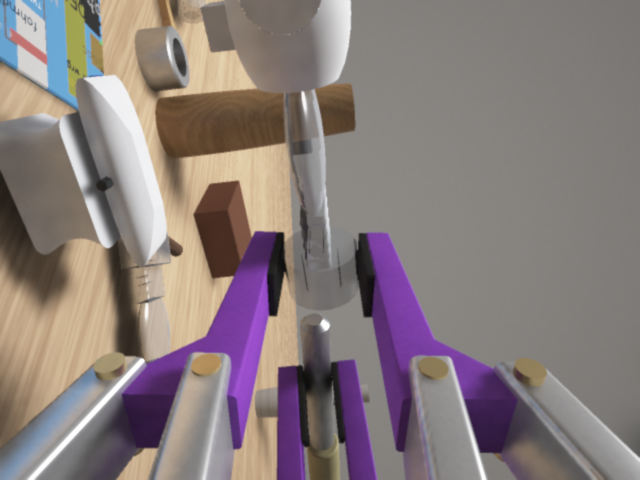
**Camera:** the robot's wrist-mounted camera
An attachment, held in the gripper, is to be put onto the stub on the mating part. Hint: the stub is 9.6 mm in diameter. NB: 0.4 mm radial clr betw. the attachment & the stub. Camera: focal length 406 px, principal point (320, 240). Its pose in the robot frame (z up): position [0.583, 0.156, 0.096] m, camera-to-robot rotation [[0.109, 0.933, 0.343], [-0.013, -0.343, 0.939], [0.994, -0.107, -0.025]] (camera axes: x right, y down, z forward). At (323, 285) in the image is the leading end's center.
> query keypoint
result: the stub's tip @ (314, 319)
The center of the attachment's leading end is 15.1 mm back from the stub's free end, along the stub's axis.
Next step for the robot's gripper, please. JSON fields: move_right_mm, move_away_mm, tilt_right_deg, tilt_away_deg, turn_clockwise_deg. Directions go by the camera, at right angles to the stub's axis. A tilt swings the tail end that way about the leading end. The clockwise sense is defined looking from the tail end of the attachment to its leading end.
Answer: {"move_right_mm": -3.5, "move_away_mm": 2.2, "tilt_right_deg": 4, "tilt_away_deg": 5, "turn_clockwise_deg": 0}
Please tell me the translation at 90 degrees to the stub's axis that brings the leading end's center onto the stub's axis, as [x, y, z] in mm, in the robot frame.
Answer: [-0.6, 2.1, -3.5]
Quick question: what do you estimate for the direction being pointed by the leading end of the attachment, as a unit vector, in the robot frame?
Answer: [0.96, 0.28, 0.00]
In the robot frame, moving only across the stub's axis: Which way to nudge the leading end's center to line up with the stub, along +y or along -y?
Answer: +y
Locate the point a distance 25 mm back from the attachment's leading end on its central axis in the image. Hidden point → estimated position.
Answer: (314, 214)
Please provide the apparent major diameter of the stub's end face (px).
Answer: 17
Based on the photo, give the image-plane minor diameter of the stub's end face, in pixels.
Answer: 12
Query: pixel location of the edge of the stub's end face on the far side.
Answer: (314, 313)
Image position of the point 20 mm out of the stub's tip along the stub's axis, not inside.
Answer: (310, 267)
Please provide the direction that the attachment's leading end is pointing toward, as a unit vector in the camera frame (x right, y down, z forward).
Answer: [0.10, 0.80, 0.59]
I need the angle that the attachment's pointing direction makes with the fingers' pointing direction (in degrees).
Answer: 79
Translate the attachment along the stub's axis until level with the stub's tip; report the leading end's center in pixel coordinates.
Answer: (325, 323)
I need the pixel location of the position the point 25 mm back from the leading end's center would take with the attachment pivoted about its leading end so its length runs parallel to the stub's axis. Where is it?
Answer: (320, 209)
